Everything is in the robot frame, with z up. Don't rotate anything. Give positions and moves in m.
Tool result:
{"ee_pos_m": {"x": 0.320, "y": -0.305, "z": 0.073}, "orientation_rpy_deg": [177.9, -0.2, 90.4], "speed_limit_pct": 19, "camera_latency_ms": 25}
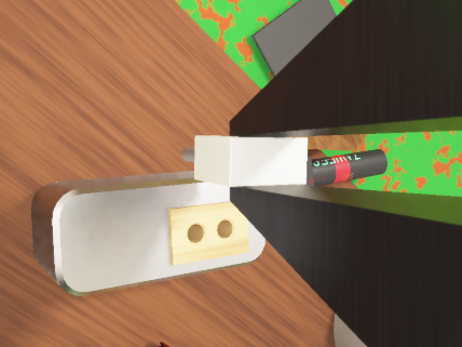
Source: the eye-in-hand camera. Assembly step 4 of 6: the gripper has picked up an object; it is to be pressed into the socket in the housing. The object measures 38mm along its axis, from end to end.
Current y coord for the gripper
-0.305 m
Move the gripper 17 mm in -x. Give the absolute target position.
{"x": 0.303, "y": -0.305, "z": 0.073}
